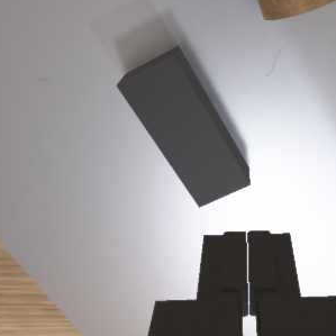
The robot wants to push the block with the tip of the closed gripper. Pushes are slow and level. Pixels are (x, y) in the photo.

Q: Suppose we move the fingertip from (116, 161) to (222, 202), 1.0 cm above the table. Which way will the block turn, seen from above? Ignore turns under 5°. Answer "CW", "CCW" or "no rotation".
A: CCW
